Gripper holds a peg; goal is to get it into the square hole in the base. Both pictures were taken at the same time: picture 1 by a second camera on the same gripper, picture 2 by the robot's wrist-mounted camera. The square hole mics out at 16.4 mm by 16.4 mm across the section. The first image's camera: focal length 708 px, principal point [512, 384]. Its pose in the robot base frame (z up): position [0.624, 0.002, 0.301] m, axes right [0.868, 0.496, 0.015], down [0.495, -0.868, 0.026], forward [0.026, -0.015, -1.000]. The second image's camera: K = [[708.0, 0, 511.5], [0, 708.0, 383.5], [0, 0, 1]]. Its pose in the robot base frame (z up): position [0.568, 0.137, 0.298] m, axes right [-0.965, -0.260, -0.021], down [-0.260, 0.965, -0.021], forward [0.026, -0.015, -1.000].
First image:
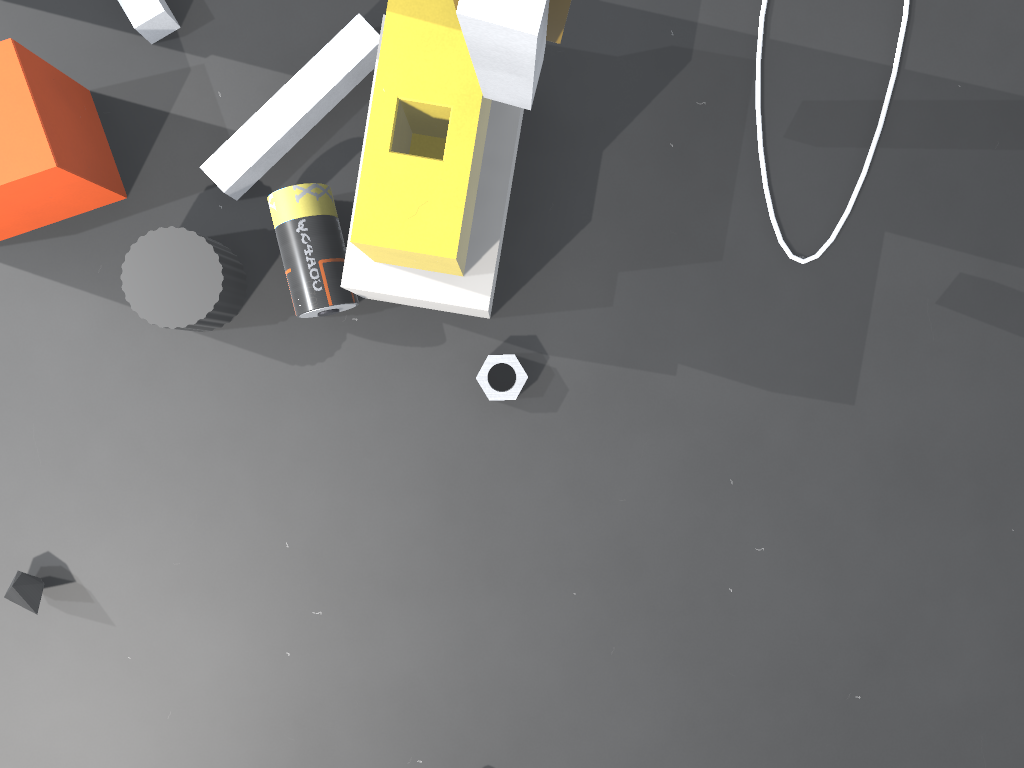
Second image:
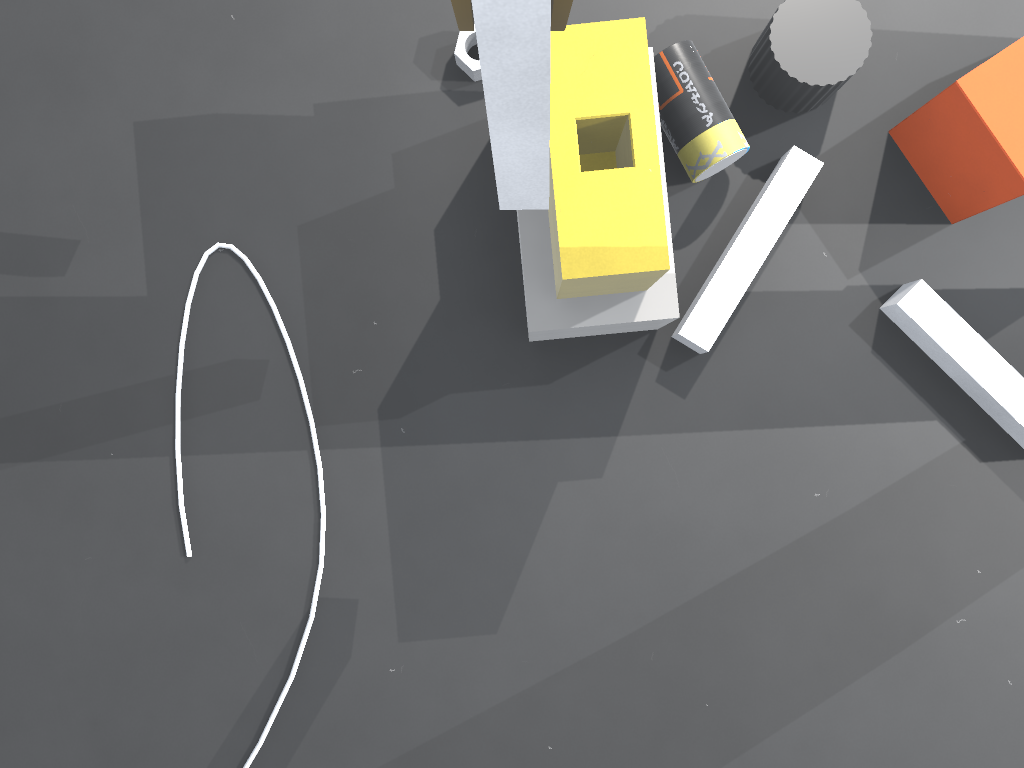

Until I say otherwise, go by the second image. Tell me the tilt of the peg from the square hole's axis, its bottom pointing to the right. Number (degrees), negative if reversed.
3

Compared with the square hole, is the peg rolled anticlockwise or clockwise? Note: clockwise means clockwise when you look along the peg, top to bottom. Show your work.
Across its bottom, its midline runs from [500, 187] to [549, 186]
Matched to the square hole, that would run from [500, 189] to [548, 184]
So it's rolled about 5° clockwise
So: clockwise

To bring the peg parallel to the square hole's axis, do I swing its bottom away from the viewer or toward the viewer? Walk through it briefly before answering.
If it were straight, the peg would be seen about 17° from end-on
It's seen about 29° from end-on
Its top leans 29 - 17 = 12° away from the viewer, so its bottom points toward the viewer
So: away

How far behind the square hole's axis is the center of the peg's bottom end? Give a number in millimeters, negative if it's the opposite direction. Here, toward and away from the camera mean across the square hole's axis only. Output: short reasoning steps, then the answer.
The second image: bottom at [524, 187], square hole at [604, 142]
The first image: bottom at [513, 78], square hole at [420, 128]
Let g be the gap along the axis, d the offset away from the second image's camera, and s the offset to the right in the second image
s ≈ -21.7 mm
In the second image it looks -18.0 mm out along the axis: 0.36 g + 0.93 d + 0.12 s = -18.0
In the first image it looks 4.9 mm out along the axis: 0.33 g - 0.69 d + 0.64 s = 4.9
Solving: g = 12.3 mm, d = -21.3 mm
So: -21.3
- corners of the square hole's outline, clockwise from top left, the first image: [399, 98], [451, 107], [442, 159], [390, 150]
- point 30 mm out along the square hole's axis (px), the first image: [408, 91]
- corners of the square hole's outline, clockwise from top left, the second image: [576, 119], [628, 114], [633, 166], [581, 171]
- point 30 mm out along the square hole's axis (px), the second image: [617, 102]
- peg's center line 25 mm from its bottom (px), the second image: [521, 138]
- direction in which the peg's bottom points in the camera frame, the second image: [0.05, 0.23, 0.97]
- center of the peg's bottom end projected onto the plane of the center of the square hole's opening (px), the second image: [524, 199]
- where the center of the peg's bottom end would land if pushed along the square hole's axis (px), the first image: [512, 94]

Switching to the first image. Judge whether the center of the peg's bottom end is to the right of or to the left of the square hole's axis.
right

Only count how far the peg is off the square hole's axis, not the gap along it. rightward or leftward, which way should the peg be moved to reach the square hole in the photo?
leftward
